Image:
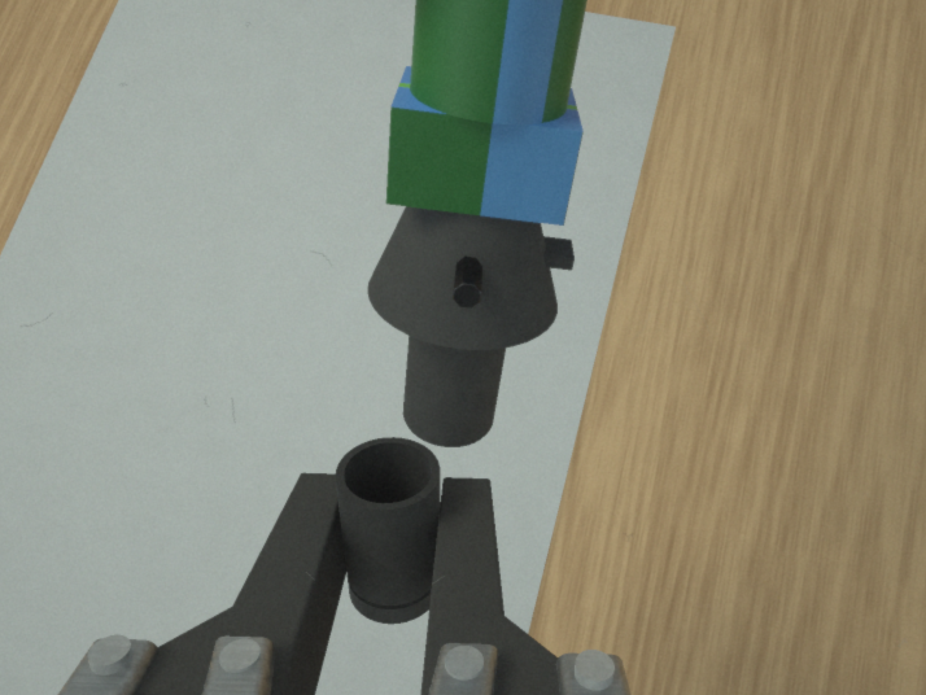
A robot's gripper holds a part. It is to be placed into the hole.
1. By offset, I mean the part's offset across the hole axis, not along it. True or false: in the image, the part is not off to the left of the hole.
True
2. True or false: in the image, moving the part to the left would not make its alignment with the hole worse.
True
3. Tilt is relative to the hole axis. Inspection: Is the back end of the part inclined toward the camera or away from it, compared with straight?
The back end is inclined 1.8° toward the camera.
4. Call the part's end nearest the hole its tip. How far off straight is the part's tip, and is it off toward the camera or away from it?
1.8°, away from the camera
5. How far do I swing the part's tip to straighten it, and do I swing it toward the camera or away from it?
1.8°, toward the camera
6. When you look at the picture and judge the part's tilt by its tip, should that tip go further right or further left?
The tip should go further right.
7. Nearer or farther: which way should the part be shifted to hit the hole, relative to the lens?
Farther
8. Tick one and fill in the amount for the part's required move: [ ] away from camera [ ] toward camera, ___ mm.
Away from camera, 2 mm
